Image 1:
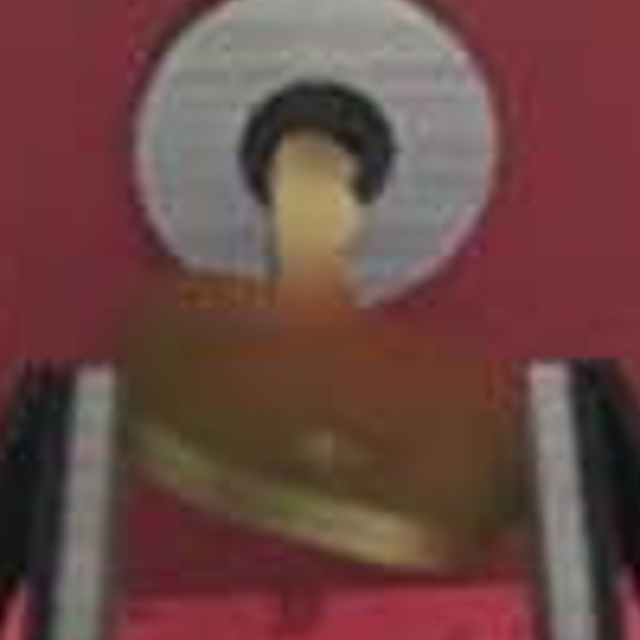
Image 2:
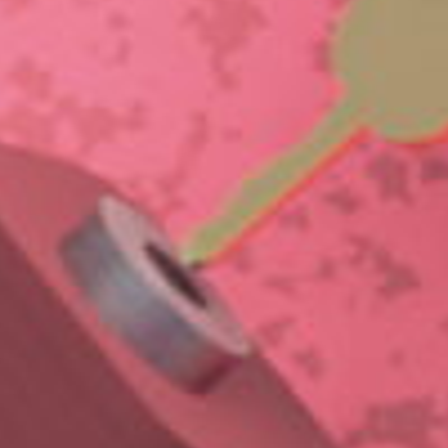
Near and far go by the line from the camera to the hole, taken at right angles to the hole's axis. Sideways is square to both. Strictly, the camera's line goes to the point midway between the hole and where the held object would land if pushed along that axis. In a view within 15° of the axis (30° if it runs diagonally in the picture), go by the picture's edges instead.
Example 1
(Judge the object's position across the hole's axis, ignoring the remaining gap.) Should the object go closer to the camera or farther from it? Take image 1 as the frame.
Farther
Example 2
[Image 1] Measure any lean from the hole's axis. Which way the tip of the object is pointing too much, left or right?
It points too much to the right.
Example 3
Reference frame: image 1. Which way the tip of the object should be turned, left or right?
It should be turned to the left.
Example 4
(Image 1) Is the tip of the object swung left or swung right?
It's swung right.
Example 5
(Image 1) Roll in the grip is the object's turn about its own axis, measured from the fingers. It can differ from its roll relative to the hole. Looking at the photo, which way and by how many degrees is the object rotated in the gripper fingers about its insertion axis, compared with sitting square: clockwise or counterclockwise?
clockwise, 18.9°
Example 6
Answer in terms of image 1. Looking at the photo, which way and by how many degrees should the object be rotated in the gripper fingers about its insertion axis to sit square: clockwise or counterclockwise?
counterclockwise, 18.9°
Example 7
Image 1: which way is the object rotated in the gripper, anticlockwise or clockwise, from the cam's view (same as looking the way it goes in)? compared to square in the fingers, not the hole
clockwise
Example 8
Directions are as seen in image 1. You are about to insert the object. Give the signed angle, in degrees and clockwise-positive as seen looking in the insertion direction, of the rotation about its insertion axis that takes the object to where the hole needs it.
-18.7°
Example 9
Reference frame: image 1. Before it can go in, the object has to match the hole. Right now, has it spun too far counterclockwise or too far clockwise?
clockwise
